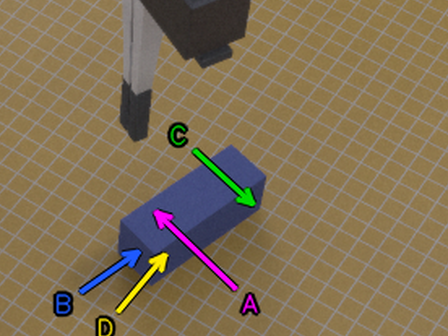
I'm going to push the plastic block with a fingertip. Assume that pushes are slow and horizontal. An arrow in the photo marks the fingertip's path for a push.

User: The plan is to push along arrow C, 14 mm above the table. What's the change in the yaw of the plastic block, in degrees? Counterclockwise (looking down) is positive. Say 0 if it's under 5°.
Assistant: -38
